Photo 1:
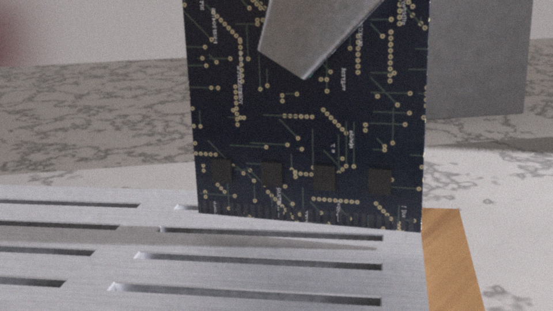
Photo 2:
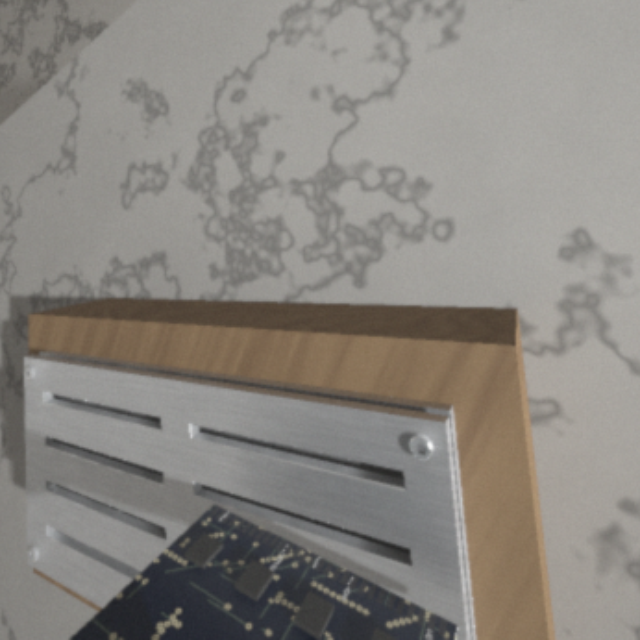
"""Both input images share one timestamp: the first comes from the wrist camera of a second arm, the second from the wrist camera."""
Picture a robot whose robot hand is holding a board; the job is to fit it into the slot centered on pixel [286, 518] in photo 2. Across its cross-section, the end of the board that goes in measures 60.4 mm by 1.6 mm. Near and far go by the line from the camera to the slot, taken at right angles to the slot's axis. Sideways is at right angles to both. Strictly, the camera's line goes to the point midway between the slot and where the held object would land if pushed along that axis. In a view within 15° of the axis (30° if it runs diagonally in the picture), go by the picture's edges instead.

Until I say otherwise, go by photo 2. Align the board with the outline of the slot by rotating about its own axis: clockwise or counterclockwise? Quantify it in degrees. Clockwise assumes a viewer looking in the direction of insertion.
counterclockwise, 7°

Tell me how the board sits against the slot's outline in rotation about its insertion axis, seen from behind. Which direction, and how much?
Clockwise, 7 degrees

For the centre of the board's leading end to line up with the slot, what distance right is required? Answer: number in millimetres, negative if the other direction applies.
-10.3
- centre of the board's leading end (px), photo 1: (304, 221)
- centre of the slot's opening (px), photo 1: (267, 233)
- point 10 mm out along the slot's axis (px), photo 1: (265, 199)
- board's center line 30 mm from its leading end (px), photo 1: (302, 111)
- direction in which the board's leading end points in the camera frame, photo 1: [0.03, 0.95, 0.30]
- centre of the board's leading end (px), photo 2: (317, 557)
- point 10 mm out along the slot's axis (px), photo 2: (264, 546)
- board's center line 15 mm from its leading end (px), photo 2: (283, 613)
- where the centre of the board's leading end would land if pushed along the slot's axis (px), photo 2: (326, 542)
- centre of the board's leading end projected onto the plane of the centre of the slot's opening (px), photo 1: (305, 238)
